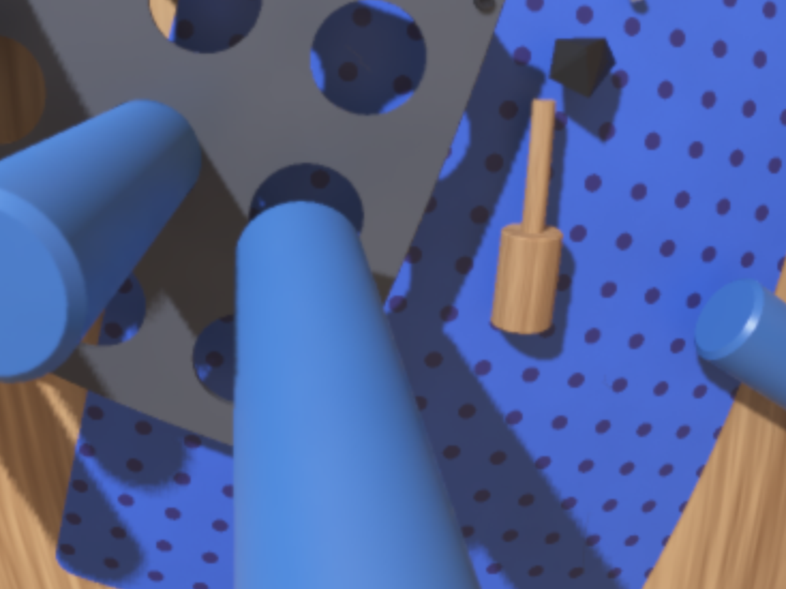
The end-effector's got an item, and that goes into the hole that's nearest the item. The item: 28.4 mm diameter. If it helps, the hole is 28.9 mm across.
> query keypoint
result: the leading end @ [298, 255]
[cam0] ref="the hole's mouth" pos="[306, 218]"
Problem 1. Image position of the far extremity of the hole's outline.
[303, 272]
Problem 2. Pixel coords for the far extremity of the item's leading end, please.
[295, 300]
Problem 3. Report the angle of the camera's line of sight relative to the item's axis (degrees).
27 degrees
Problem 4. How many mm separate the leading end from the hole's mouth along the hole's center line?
20.9 mm
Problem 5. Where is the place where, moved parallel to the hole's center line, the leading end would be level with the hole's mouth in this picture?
[300, 229]
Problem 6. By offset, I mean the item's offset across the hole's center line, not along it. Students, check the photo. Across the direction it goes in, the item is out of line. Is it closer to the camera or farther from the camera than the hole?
Farther
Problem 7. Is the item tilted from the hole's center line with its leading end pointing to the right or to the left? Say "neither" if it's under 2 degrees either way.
Left
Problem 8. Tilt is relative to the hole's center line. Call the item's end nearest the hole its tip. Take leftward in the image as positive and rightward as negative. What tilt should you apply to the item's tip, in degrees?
-6°
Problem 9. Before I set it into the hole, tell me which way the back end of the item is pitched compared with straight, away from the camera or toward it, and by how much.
Away from the camera by 9°
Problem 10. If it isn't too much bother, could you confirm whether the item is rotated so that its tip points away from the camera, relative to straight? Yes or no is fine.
No
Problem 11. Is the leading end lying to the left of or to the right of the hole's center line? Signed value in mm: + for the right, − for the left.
-1.3
